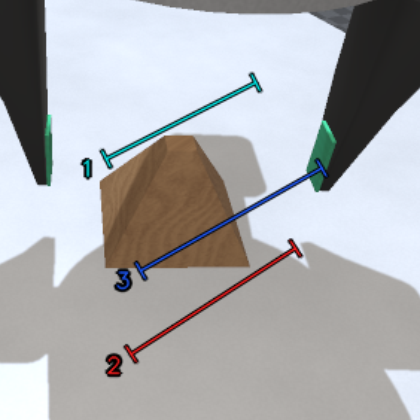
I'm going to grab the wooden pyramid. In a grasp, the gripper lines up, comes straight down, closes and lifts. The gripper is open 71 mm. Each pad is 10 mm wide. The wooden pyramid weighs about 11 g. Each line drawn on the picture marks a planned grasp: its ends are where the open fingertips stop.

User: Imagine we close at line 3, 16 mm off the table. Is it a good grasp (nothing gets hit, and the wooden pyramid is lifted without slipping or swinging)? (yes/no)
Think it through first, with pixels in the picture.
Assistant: Open fingertips: [140, 270] and [321, 168]
Way in: clear.
Between the pads: nothing. They close 2 mm to the side of it.
Answer: no
